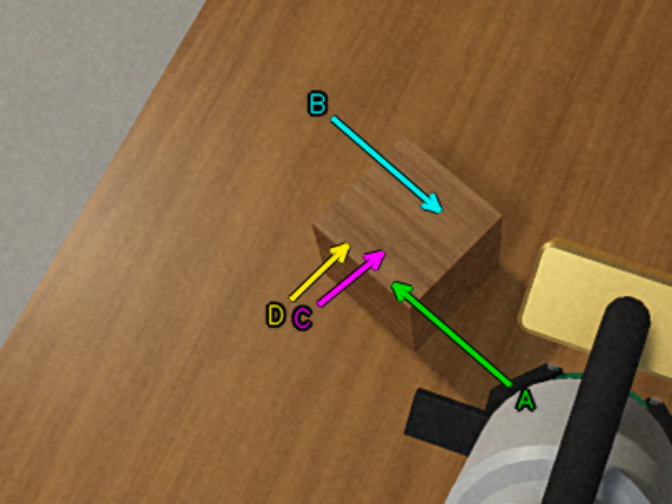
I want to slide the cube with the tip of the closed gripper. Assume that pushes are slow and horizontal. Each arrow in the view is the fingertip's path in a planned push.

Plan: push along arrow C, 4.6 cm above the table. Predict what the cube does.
It slides along with almost no turn.
